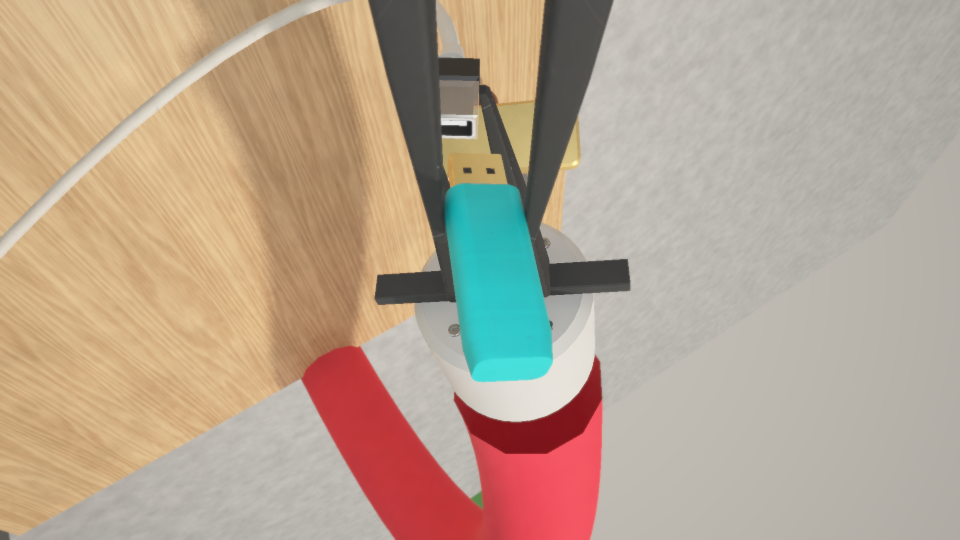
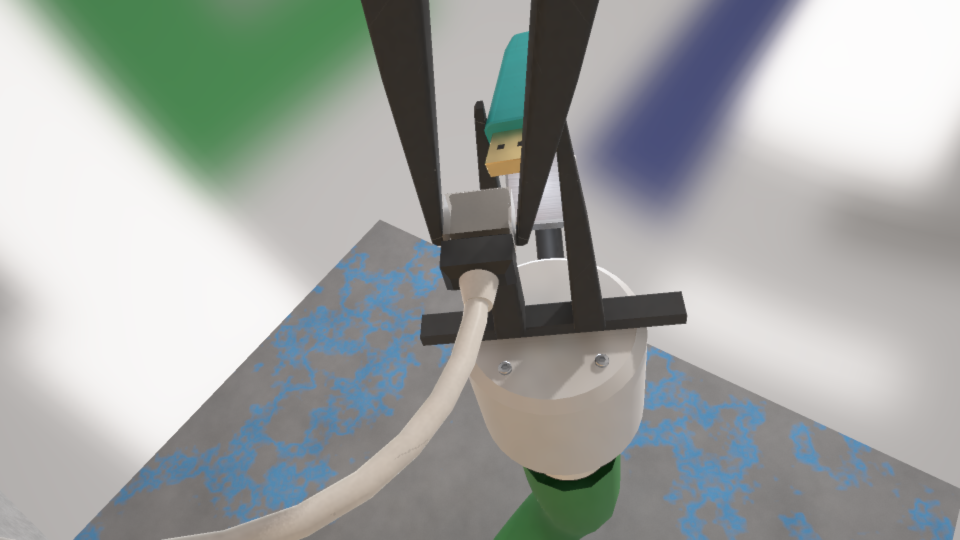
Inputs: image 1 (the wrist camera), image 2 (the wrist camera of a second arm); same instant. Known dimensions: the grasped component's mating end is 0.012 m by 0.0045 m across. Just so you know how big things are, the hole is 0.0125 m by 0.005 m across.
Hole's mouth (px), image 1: x=446, y=127
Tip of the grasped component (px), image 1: x=473, y=159
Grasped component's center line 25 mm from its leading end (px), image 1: x=489, y=246
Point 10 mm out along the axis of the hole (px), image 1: x=444, y=157
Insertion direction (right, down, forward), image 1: [0.02, -0.82, 0.58]
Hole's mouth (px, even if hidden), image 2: x=480, y=201
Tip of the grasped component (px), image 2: x=510, y=167
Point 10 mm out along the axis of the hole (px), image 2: x=480, y=172
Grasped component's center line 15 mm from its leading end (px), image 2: x=518, y=128
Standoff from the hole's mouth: 12.3 mm
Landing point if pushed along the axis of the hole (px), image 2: x=511, y=202
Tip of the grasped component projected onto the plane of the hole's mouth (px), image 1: x=475, y=123

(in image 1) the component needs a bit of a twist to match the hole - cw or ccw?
ccw

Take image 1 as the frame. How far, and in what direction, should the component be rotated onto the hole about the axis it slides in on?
10 degrees counterclockwise

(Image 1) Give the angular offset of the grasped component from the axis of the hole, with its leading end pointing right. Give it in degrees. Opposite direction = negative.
-9

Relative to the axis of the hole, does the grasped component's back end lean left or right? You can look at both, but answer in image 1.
Right

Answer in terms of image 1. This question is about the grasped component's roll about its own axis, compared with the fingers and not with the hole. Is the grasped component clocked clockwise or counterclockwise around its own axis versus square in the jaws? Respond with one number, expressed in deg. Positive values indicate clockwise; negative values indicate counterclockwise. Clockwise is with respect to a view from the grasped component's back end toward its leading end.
10

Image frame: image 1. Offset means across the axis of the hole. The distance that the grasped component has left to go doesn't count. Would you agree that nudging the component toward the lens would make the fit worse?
Yes

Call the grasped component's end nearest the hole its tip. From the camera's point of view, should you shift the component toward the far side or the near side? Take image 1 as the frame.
The far side
